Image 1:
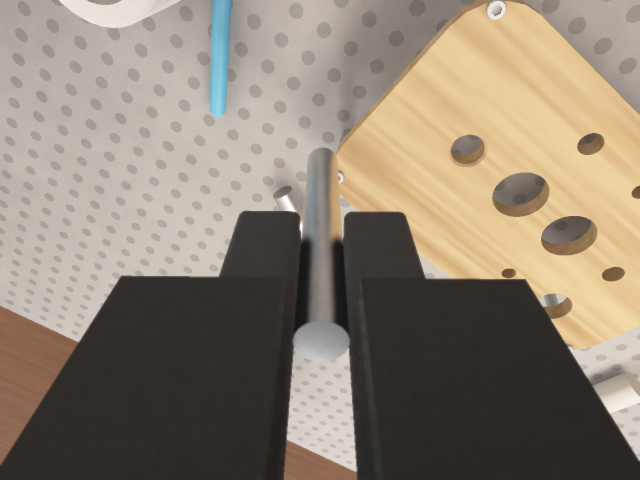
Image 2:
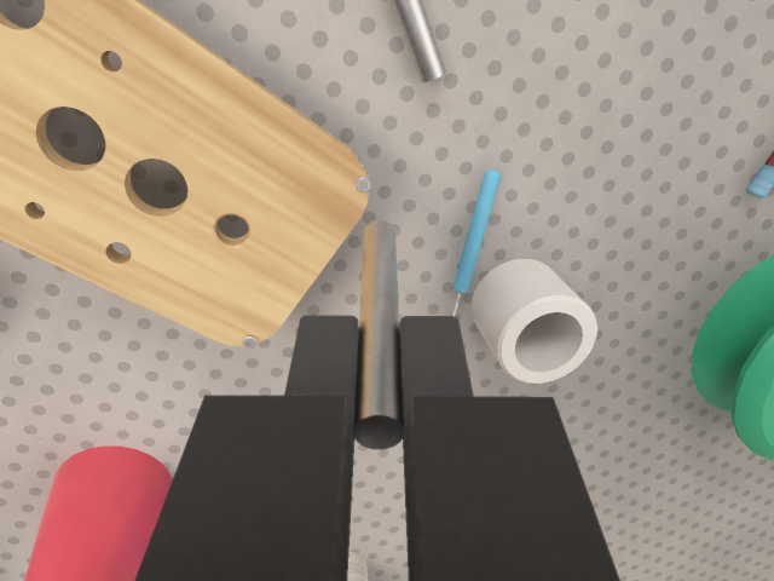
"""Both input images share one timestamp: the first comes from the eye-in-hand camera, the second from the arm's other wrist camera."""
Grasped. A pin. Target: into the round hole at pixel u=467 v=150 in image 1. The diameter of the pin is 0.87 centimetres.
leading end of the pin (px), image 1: (322, 161)
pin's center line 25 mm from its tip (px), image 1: (322, 202)
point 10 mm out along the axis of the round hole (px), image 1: (471, 167)
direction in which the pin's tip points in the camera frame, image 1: [0.02, -0.53, 0.85]
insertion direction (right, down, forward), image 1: [0.18, -0.61, 0.77]
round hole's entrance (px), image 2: (232, 231)
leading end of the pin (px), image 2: (379, 233)
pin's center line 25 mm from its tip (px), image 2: (379, 283)
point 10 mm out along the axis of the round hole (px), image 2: (229, 244)
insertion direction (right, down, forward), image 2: [-0.16, -0.46, 0.88]
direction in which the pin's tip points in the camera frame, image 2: [0.00, -0.55, 0.83]
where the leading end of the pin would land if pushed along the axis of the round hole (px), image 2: (373, 219)
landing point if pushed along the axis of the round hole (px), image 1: (328, 144)
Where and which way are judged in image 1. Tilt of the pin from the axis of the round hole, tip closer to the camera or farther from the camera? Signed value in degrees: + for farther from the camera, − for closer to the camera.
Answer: 6
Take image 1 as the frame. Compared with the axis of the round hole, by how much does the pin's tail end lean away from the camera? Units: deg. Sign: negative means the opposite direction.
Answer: -6
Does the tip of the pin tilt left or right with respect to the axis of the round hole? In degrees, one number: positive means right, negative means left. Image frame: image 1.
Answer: -9
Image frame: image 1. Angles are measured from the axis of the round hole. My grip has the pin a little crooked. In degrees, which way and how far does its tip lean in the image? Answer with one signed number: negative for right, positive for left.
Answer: 9°
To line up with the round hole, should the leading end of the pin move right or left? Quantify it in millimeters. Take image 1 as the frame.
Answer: 41.3 mm right
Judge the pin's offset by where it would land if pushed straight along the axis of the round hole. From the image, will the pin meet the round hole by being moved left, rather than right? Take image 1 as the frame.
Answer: No
